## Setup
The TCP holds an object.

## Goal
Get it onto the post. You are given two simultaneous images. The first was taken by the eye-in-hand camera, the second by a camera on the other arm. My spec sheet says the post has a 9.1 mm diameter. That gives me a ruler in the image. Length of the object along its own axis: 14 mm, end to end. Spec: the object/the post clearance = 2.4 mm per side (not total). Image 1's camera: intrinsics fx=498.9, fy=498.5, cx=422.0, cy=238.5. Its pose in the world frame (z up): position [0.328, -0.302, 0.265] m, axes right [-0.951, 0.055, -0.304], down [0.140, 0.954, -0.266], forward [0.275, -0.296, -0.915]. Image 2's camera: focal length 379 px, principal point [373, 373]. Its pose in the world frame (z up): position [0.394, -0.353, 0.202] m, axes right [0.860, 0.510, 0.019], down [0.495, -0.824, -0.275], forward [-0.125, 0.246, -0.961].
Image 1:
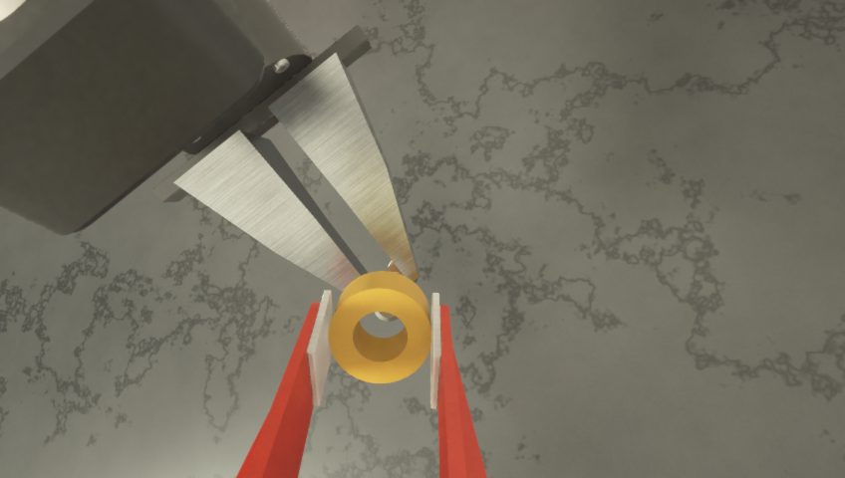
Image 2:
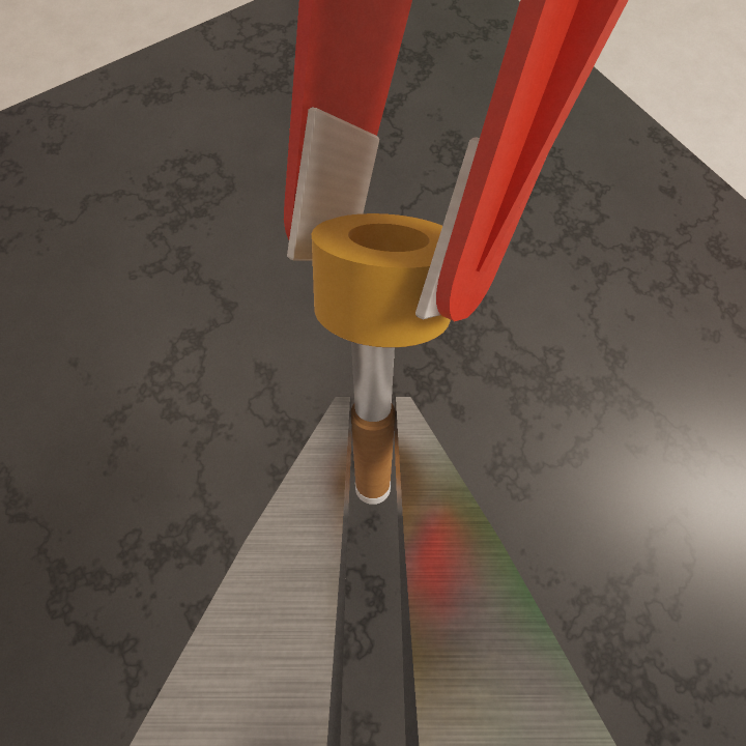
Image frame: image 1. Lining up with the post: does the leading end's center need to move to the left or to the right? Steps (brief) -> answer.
Leading end at [383, 315], post at [388, 307]
Gap along the axis ≈ 3.2 mm
Pushed straight on, it lands at [384, 312]
Its miss has a component of 4.1 px to the left
Scale that way ≈ 3.48 px/mm
Offset = 4.1 / 3.48 = 1.2 mm
So: Right

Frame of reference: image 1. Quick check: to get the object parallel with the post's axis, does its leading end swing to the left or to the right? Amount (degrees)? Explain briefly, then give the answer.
Leading end at [383, 315]
10 mm back along its center line: [381, 330]
If it were straight, that would be at [379, 324]
The difference has a component of 1.6 px to the right
At about 3.83 px/mm, that's 1.6 / 3.83 = 0.4 mm
Its back end leans asin(0.4 / 10) = 2° that way, so its leading end points to the left
So: Right, 2°

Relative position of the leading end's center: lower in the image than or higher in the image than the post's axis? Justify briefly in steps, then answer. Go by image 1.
Leading end at [383, 315], post at [388, 307]
Gap along the axis ≈ 3.2 mm
Pushed straight on, it lands at [384, 312]
Its miss has a component of 5.0 px toward the bottom of the picture
Scale that way ≈ 3.42 px/mm
Offset = 5.0 / 3.42 = 1.5 mm
So: Lower

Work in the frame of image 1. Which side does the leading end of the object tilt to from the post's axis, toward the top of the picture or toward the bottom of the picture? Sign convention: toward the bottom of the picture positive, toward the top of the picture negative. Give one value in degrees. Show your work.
Leading end at [383, 315]
10 mm back along its center line: [381, 330]
If it were straight, that would be at [379, 324]
The difference has a component of 5.8 px toward the bottom of the picture
At about 3.75 px/mm, that's 5.8 / 3.75 = 1.5 mm
Its back end leans asin(1.5 / 10) = 9° that way, so its leading end points toward the top of the picture
So: -9

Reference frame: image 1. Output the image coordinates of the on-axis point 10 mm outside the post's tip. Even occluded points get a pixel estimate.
[385, 315]

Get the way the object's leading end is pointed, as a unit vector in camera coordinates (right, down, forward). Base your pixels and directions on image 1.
[-0.03, -0.25, 0.97]

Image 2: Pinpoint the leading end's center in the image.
[382, 310]

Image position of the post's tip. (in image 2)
[373, 324]

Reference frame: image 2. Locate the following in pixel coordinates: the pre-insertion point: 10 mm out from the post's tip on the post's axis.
[373, 281]

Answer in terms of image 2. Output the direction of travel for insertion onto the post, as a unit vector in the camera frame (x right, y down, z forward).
[0.00, 0.68, 0.73]

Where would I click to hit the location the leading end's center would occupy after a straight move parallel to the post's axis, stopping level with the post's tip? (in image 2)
[382, 322]

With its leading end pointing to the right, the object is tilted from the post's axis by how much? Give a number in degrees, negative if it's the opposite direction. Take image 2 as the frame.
-3

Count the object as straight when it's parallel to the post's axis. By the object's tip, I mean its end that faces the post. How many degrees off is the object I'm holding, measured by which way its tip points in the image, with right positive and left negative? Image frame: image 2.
-3°
